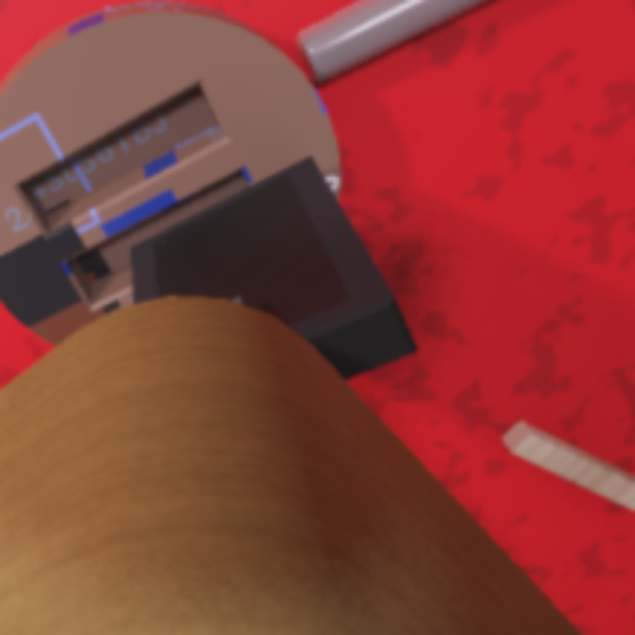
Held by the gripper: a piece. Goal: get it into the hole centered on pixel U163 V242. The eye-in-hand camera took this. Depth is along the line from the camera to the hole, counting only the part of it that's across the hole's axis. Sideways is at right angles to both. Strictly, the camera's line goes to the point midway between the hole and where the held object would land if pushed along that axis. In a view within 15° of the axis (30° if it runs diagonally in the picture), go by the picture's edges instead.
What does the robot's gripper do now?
Tilt the piece's rear end 2.9 degrees right, pivoting on its tip. Shift the piece 15.5 mm left and 1.3 mm farther from the camera. Then push it straight in.
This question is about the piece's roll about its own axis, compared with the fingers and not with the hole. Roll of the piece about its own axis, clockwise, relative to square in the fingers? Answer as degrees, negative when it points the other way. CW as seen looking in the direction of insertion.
13.0
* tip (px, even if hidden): [227, 222]
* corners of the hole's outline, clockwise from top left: [65, 263], [242, 171], [266, 220], [92, 307]
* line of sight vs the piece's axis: 23.8 degrees
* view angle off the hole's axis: 23.8 degrees
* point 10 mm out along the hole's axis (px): [167, 259]
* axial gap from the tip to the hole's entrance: 4.1 mm
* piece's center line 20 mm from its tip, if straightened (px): [242, 256]
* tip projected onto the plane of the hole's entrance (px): [224, 215]
